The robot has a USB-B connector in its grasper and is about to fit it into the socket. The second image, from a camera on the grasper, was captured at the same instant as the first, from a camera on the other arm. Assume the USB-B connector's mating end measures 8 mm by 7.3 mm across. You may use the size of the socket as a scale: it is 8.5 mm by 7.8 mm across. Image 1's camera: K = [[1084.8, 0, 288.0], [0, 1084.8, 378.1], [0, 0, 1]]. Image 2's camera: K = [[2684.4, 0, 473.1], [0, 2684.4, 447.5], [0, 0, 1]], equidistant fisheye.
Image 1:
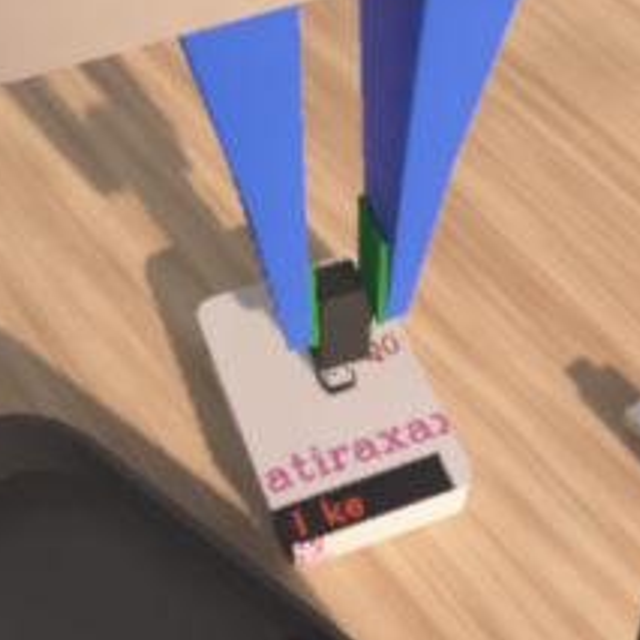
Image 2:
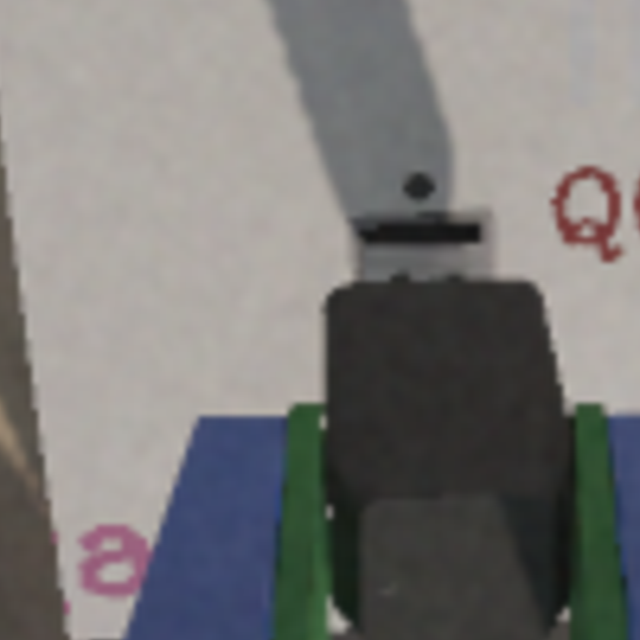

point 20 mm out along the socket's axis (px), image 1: (335, 335)
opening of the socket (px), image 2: (423, 273)
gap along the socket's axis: 2.7 mm
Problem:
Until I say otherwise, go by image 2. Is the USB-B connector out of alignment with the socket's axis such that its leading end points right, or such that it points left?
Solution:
left
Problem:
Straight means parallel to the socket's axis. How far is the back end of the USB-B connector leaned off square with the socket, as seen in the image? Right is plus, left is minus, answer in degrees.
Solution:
2°
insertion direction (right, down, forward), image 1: [0.05, 0.51, 0.86]
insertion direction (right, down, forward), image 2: [-0.03, -0.50, 0.87]
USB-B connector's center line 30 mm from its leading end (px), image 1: (336, 301)
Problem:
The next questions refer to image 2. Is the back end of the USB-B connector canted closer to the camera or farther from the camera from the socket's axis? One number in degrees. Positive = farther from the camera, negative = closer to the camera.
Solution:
-2
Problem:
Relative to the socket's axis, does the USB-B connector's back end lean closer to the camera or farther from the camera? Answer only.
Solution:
closer
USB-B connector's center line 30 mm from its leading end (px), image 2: (449, 504)
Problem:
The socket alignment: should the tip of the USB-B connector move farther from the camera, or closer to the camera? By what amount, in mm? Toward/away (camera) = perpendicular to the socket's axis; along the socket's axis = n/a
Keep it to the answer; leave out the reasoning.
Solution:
closer, 0.2 mm
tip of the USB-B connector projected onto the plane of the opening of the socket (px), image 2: (423, 275)
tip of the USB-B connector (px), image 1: (336, 372)
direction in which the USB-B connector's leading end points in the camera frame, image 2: [-0.06, -0.46, 0.89]
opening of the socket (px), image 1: (336, 377)
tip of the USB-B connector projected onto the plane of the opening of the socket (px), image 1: (336, 378)
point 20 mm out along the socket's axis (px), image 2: (429, 414)
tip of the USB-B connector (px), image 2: (424, 293)
